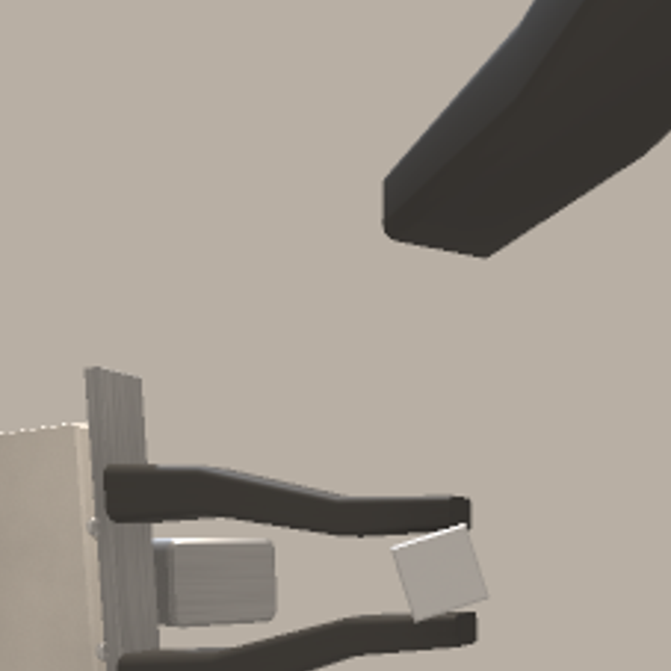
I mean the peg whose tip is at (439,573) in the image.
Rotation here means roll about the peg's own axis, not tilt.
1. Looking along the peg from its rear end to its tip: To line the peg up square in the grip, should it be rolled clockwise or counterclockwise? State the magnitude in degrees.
15.1° counterclockwise
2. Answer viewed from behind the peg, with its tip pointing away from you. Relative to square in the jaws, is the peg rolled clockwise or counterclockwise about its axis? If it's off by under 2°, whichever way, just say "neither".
clockwise
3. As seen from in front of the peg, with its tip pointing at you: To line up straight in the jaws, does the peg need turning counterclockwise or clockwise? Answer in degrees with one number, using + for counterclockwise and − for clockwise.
-15.1
